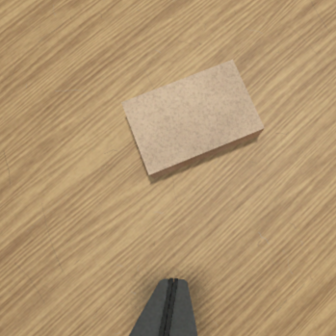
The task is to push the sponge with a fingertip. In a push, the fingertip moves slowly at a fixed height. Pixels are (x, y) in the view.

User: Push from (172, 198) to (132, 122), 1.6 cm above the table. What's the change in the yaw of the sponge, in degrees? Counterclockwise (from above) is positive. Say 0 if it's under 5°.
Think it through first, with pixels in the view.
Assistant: In the view, it goes mostly up.
The center of mass is at (193, 119).
The push's line passes left of the center of mass.
Pushing up, left of the center of mass, turns it clockwise.
Answer: -37
